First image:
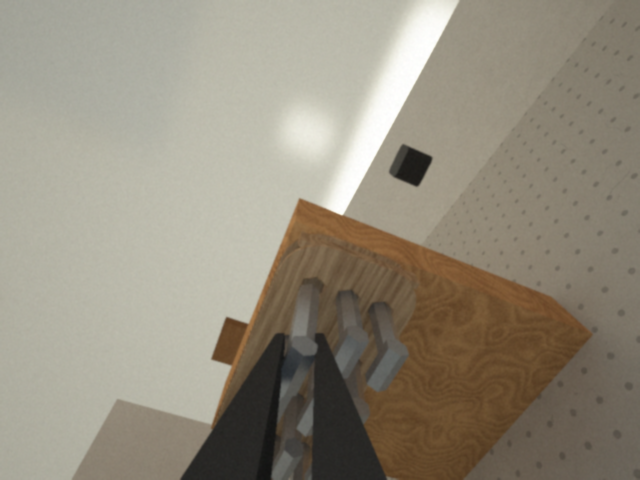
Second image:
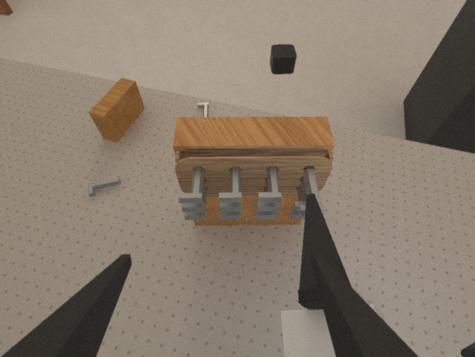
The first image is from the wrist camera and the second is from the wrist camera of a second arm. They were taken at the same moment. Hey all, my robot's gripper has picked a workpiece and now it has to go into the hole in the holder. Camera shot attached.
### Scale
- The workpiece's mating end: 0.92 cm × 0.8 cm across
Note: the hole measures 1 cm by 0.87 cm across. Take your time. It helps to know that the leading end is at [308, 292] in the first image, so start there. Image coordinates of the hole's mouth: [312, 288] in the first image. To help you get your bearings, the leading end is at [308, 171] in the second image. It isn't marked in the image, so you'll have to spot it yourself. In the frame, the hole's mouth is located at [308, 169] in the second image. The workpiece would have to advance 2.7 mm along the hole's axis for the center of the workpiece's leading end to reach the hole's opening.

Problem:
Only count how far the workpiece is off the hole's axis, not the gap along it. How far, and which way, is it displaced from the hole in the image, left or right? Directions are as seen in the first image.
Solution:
2 mm left
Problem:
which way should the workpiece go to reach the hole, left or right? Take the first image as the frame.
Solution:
right
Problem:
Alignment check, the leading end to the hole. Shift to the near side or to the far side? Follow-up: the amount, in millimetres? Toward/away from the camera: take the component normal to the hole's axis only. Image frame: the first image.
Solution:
0 mm
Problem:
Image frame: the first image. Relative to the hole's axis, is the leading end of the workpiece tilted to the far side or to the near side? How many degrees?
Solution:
Far side, 0.9°
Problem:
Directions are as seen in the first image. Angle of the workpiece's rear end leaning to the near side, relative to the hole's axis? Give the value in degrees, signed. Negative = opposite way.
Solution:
0.9
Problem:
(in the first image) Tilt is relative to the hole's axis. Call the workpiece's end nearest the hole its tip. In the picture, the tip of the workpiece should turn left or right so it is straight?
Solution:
left
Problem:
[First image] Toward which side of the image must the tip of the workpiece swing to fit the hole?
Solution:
Left
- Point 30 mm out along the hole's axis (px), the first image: [311, 335]
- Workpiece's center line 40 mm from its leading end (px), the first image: [299, 360]
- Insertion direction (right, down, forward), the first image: [0.00, -0.40, 0.92]
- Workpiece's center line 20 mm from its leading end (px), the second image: [312, 190]
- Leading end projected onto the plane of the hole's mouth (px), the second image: [308, 168]
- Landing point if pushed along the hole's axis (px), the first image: [308, 288]
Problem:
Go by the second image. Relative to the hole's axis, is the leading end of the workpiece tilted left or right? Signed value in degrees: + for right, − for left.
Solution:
-0.9
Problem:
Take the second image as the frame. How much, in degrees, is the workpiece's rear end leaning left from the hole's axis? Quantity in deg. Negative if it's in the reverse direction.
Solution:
-0.9
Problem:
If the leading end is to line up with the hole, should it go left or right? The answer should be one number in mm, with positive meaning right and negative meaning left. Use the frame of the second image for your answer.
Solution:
0
